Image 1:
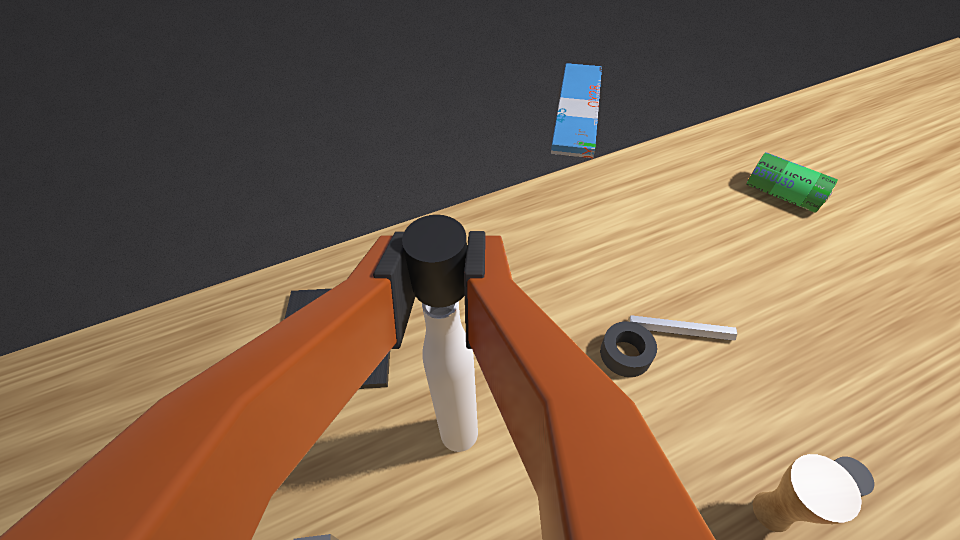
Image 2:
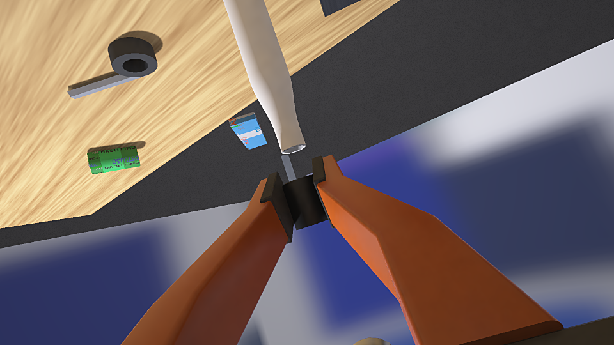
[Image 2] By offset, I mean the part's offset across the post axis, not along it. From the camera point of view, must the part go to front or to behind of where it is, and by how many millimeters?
To behind, 4 mm
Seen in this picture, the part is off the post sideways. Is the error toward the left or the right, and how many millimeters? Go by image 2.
Toward the left, 2 mm
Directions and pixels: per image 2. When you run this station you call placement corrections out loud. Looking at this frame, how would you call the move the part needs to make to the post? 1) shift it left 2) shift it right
2
